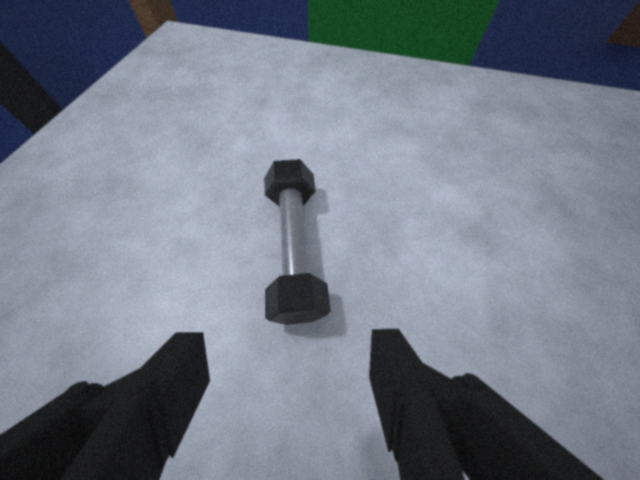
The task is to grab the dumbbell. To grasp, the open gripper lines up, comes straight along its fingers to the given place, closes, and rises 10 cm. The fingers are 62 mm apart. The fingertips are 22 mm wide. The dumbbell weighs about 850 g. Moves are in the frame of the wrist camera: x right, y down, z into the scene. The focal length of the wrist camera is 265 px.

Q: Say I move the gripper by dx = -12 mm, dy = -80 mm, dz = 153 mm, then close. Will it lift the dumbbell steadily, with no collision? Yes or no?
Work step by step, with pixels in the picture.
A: Open fingertips: (262, 203) and (327, 202)
Their height above the table: 47 mm
Way in: clear.
Between the pads: nothing. They close 5 mm short of it.
Answer: No

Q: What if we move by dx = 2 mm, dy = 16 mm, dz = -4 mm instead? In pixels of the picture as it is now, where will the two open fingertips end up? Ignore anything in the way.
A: (206, 405) and (376, 401)

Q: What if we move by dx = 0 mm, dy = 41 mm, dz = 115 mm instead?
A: (267, 345) and (343, 344)
